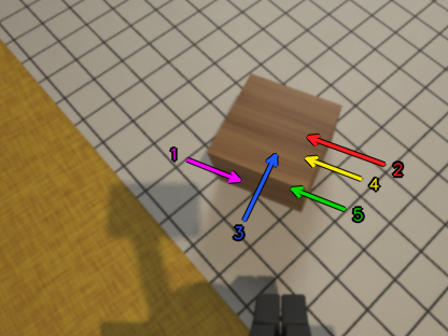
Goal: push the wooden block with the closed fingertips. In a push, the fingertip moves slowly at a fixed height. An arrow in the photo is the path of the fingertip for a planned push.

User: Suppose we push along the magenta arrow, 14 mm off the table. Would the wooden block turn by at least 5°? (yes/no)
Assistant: yes
